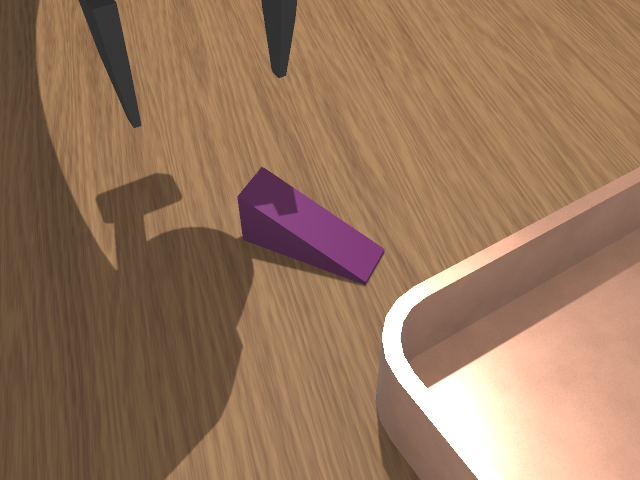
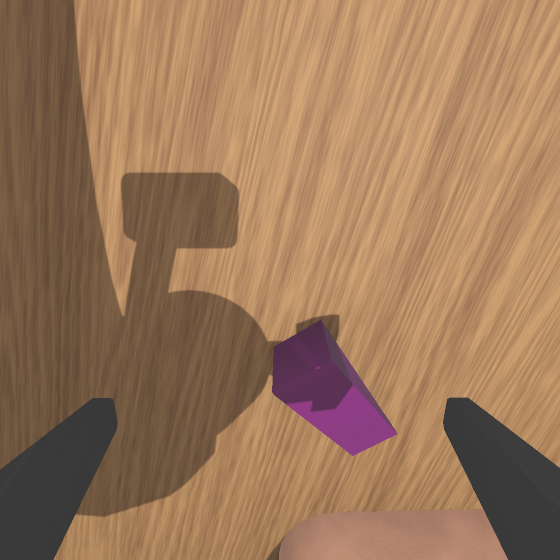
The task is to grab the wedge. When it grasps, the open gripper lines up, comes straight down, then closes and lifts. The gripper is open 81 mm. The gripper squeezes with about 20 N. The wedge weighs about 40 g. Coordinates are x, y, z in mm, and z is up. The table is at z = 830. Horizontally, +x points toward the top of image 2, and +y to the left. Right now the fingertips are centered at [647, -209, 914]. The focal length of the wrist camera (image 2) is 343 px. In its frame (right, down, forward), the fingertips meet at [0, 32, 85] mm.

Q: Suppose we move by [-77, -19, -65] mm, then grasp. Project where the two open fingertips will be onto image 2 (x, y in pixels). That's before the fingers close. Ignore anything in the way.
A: [236, 449] and [399, 449]

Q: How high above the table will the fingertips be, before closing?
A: 19 mm

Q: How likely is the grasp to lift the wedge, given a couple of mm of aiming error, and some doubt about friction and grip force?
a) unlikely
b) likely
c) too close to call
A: a
